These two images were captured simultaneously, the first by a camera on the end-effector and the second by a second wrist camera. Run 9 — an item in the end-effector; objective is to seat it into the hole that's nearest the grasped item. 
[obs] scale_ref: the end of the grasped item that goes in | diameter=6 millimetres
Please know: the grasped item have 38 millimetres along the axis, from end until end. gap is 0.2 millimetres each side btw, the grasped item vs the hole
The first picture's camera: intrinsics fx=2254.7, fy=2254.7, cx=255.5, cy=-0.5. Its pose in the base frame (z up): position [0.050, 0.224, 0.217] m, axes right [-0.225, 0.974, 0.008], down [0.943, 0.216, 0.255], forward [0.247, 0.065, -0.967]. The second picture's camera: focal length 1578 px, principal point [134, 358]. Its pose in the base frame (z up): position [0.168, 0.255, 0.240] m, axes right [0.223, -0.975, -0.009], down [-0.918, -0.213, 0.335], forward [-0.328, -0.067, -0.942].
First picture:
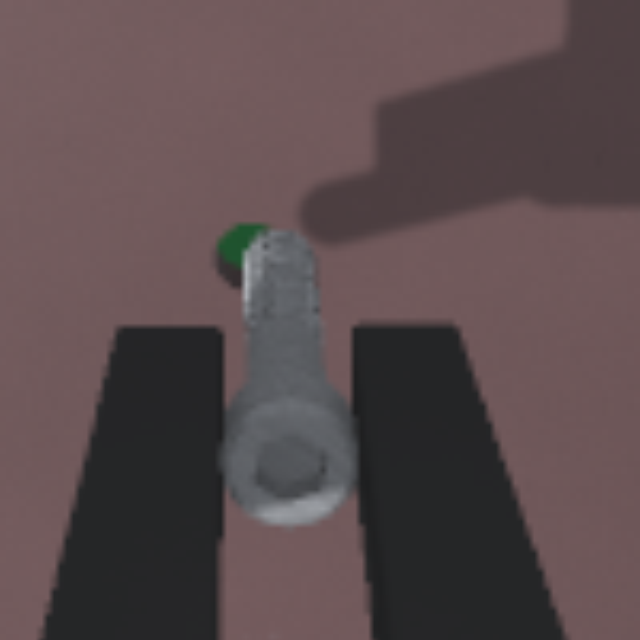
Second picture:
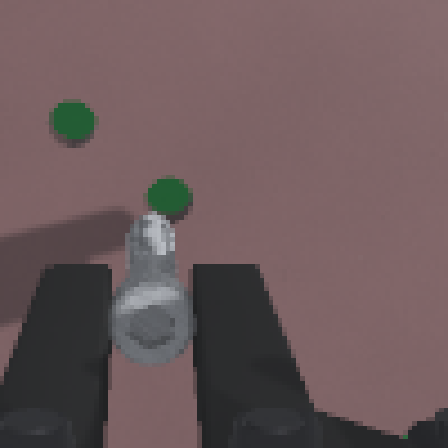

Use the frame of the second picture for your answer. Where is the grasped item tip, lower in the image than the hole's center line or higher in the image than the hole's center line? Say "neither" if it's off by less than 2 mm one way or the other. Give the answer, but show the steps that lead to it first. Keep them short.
Tip at [151, 235], hole at [168, 200]
Gap along the axis ≈ 7.8 mm
Pushed straight in, it lands at [151, 220]
Its miss has a component of 19.8 px toward the bottom of the picture
Scale that way ≈ 7.27 px/mm
Offset = 19.8 / 7.27 = 2.7 mm
So: lower
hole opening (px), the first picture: [250, 257]
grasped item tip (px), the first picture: [279, 260]
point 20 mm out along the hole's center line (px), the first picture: [252, 351]
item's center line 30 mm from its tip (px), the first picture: [287, 418]
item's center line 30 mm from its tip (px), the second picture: [151, 305]
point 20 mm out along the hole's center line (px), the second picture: [170, 239]
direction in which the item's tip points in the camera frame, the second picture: [0.01, -0.33, 0.94]
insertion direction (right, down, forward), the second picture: [0.01, -0.33, 0.94]
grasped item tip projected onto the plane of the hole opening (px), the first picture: [278, 227]

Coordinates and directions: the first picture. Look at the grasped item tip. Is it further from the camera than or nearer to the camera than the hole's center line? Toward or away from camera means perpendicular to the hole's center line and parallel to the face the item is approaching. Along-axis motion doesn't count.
nearer

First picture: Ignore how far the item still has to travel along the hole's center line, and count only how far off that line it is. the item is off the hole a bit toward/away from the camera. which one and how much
toward, 2.6 mm
